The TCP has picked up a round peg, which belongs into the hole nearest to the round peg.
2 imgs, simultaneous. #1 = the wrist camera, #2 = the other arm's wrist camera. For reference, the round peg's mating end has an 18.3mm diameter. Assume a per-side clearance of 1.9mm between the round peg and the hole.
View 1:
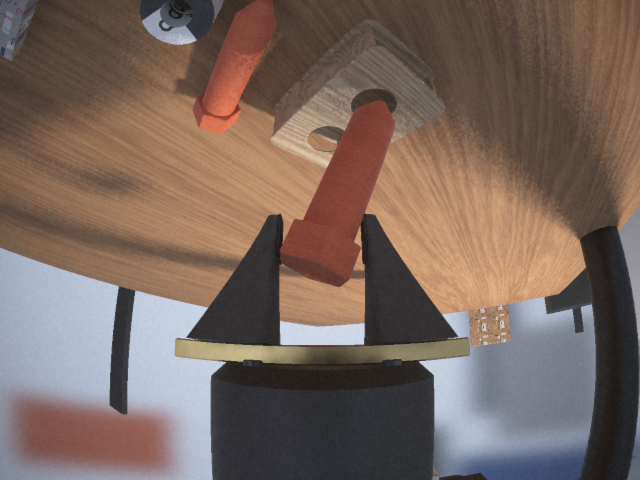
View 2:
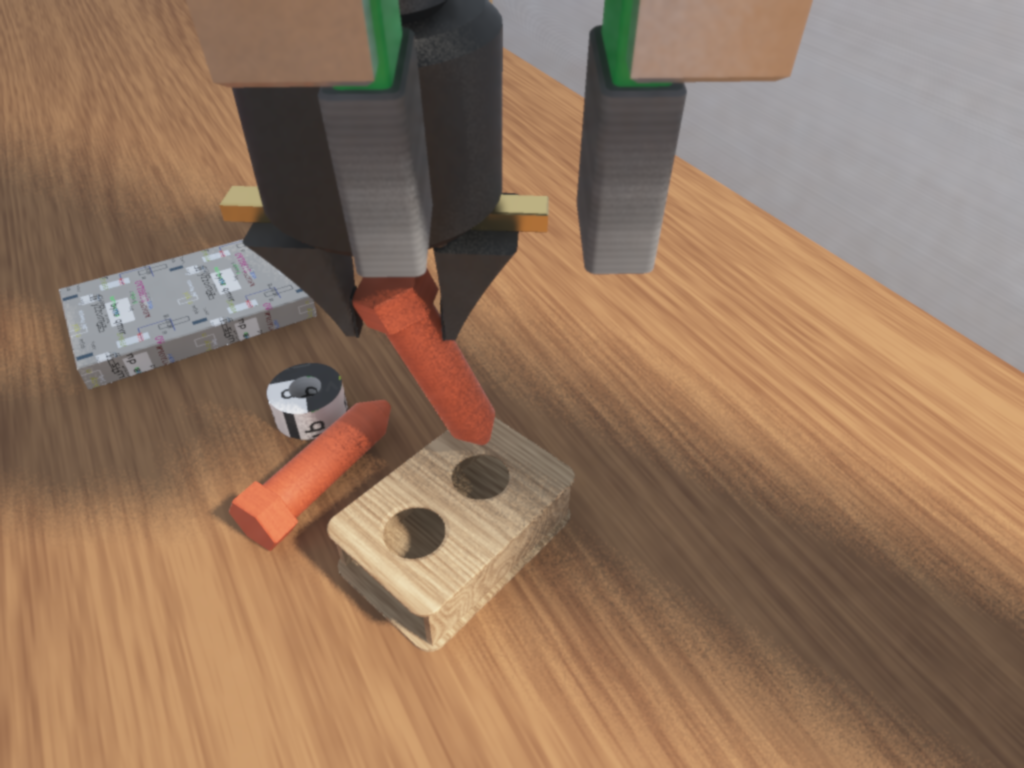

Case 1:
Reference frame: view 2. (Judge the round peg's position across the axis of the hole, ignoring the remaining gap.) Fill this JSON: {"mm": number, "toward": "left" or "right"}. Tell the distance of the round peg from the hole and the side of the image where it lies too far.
{"mm": 1.5, "toward": "right"}
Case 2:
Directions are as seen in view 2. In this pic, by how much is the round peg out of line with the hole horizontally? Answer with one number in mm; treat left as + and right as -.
-1.5 mm
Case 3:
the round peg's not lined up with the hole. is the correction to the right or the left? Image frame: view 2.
to the left
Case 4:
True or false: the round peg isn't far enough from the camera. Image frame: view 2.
False
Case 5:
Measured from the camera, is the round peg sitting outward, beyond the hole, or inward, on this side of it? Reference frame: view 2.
Outward
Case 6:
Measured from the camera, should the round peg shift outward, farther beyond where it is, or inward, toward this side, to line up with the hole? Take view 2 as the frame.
Inward
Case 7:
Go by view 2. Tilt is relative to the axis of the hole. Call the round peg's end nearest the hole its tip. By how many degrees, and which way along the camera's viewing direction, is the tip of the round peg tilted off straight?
2° toward the camera
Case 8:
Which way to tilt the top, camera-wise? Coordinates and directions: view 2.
Toward the camera.
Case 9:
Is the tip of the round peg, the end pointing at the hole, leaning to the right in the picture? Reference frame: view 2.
Yes
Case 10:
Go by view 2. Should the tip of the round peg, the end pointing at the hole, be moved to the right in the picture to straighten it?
No
